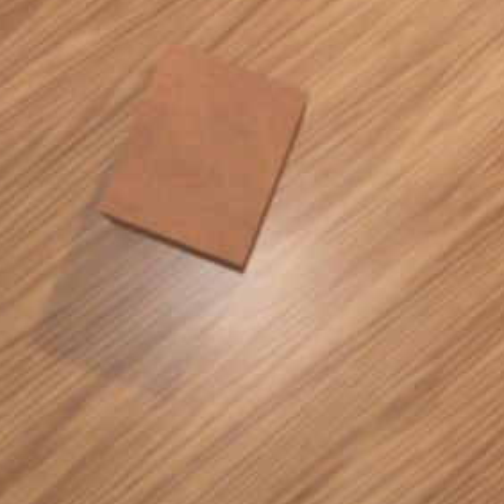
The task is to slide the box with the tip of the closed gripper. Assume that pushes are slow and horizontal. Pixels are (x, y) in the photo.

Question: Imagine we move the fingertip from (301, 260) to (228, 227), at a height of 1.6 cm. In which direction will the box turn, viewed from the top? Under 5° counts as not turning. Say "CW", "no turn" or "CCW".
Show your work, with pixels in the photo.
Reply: In the photo, it goes mostly left.
The center of mass is at (207, 161). Projected to the push's height, it's at (208, 166).
The push's line passes below the center of mass.
Pushing left, below the center of mass, turns it clockwise.
Answer: CW
